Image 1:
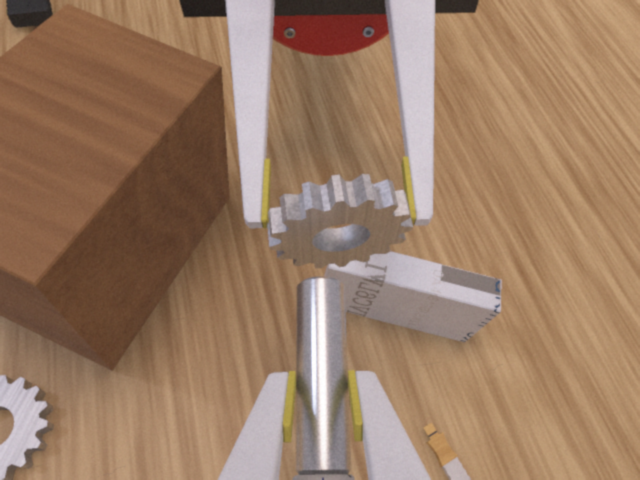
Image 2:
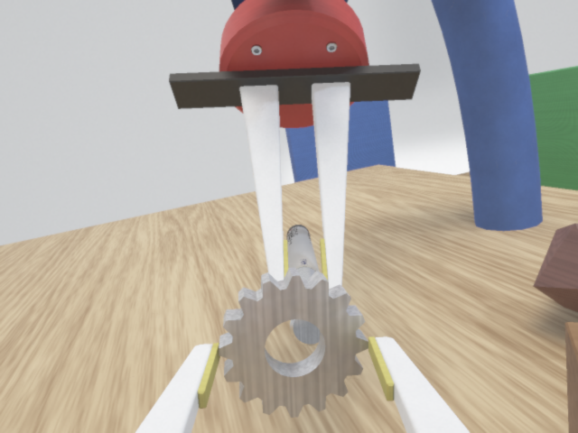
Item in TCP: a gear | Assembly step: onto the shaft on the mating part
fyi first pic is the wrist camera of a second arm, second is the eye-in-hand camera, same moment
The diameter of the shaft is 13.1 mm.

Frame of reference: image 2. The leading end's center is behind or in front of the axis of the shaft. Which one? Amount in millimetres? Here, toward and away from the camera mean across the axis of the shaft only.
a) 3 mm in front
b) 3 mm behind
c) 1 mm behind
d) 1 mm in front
a
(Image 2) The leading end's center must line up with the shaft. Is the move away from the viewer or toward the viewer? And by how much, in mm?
Away, 3 mm
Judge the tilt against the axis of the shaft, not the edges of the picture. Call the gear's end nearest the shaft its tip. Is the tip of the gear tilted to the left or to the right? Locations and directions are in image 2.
The tip is tilted to the left.
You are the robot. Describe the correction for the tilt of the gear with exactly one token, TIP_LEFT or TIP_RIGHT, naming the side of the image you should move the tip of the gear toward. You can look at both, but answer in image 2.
TIP_RIGHT
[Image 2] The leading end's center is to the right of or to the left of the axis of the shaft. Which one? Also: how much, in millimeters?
Left, 6 mm
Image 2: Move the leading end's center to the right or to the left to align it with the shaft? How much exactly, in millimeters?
Right, 6 mm
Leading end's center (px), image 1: (341, 238)
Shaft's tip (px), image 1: (320, 284)
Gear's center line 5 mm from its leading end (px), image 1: (338, 222)
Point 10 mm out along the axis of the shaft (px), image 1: (319, 250)
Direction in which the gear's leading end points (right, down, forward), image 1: [0.13, 0.88, -0.45]
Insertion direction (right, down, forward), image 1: [0.01, 0.89, -0.45]
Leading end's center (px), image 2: (291, 336)
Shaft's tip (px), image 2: (310, 327)
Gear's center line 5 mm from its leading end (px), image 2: (293, 344)
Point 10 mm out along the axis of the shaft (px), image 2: (312, 341)
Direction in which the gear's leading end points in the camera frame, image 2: [-0.12, -0.16, 0.98]
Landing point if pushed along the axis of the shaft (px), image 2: (291, 319)
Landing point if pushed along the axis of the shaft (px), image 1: (342, 279)
